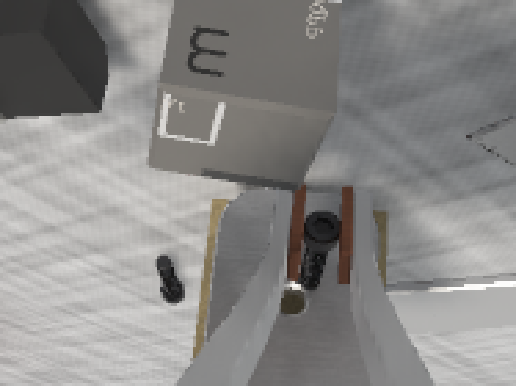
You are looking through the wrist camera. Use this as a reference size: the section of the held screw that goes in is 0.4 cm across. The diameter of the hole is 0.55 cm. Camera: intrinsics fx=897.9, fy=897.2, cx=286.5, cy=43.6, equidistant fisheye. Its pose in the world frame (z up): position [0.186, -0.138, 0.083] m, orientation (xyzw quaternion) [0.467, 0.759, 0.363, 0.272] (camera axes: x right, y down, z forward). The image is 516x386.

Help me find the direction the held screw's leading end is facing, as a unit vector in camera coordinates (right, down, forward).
[-0.08, 0.63, 0.77]
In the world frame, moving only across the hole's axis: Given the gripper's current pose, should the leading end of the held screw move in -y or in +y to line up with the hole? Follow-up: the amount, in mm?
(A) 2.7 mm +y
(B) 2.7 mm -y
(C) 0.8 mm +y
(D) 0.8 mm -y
B
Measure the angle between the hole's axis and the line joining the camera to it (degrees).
20 degrees
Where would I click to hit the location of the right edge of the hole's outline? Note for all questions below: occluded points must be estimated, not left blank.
(306, 301)
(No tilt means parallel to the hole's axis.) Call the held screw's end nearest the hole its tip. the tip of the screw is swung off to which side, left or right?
left
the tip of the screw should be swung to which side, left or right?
right
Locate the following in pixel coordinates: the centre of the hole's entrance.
(291, 299)
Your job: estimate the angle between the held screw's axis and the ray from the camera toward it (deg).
25 degrees
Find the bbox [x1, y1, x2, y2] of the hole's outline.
[276, 286, 306, 313]
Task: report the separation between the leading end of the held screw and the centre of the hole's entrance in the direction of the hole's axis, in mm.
1.8 mm
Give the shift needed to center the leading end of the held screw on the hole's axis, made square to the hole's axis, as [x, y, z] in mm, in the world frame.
[1.2, -2.7, 3.2]
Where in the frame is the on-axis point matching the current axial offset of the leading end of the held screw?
(291, 296)
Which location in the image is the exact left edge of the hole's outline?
(276, 298)
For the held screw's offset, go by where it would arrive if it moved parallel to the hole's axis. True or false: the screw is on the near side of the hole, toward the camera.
False
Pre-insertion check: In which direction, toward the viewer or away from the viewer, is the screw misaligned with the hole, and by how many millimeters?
Away from the viewer, 3.3 mm
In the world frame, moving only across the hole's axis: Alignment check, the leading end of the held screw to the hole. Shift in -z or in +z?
+z
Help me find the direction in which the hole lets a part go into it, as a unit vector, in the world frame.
[0.92, 0.40, 0.00]
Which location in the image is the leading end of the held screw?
(308, 281)
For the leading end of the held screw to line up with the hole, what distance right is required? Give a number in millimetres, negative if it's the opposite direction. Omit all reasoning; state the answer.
-2.8
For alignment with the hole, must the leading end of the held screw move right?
no
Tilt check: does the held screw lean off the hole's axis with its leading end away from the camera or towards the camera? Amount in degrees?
towards, 4 degrees
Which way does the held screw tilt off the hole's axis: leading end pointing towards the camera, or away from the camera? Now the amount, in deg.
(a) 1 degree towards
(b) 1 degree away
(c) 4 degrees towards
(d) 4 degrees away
c
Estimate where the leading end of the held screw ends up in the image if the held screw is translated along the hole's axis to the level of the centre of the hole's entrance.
(308, 284)
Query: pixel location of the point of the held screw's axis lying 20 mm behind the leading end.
(321, 232)
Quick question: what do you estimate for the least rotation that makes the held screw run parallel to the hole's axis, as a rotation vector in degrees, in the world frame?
[-1, 3, 3]
